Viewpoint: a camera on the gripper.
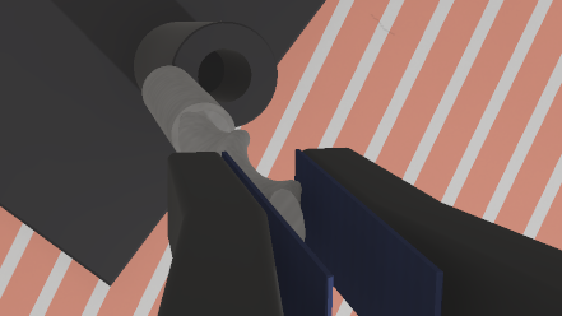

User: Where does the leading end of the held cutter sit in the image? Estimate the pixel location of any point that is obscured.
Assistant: [167, 90]

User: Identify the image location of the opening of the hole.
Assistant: [224, 75]

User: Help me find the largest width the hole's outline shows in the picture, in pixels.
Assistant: 54 px

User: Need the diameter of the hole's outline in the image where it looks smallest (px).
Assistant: 53 px

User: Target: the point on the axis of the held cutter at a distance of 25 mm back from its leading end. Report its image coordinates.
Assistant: [188, 116]

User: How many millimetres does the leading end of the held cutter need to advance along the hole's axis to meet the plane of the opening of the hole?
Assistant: Unclear from nearly end-on: roughly 0 to 14 mm. A side view would help.

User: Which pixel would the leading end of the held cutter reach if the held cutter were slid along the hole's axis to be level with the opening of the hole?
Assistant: [166, 90]

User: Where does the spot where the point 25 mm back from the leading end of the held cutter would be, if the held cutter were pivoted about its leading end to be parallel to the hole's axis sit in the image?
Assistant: [194, 99]

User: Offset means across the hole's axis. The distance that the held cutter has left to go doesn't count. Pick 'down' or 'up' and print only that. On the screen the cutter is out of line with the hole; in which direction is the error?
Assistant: down

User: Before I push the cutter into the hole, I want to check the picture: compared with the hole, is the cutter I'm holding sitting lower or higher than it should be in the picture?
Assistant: lower

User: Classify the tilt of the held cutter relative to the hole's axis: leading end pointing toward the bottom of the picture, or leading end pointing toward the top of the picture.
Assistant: up

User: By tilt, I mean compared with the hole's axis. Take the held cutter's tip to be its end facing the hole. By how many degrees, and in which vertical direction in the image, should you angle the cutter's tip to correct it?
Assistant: 7° down

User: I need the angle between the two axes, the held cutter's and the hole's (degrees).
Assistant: 7°
